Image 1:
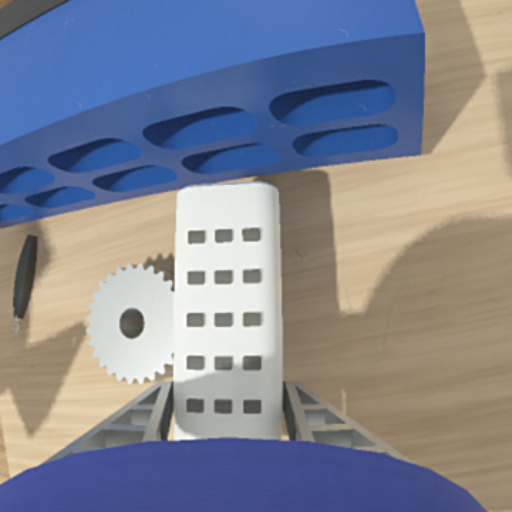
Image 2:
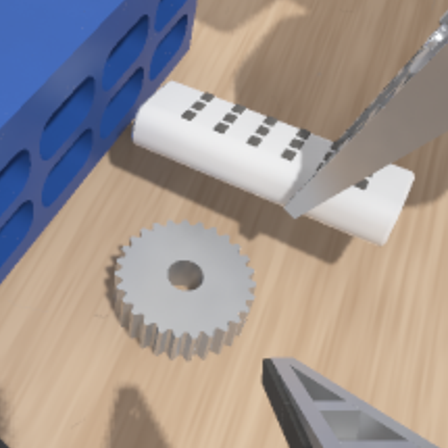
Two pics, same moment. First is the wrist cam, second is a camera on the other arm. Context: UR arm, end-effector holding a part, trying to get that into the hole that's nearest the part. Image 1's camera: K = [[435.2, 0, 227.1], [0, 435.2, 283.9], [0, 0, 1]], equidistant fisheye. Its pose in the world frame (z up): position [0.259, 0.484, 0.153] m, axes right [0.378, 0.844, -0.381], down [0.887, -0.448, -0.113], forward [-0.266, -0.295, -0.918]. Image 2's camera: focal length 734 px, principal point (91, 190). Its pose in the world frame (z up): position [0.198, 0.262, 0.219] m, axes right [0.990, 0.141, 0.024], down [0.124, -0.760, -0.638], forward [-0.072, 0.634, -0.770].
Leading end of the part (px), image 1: (228, 191)
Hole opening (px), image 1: (230, 159)
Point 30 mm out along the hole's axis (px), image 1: (232, 248)
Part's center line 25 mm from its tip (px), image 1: (228, 269)
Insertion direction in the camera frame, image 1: [-0.02, -0.99, 0.13]
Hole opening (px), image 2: (122, 102)
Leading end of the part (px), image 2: (151, 110)
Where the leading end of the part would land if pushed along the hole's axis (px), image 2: (122, 98)
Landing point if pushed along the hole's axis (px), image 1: (227, 157)
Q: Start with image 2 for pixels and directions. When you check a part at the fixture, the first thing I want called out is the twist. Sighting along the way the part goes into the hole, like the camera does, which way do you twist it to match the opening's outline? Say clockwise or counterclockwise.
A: counterclockwise
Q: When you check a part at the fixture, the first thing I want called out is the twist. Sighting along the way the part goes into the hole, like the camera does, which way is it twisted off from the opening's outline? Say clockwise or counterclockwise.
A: clockwise
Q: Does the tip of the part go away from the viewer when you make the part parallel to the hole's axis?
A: No
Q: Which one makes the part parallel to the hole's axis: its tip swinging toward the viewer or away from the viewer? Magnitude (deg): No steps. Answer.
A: 2° toward
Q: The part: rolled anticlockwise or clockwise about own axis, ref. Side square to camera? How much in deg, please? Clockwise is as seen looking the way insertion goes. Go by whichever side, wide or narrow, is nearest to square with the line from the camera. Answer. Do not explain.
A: 32° anticlockwise
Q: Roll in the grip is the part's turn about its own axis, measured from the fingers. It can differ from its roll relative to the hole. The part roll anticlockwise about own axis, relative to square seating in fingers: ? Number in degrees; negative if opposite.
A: 9
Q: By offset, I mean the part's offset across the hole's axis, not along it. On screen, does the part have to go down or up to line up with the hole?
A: Down
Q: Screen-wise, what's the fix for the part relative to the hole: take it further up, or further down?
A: Take it further down on the screen.
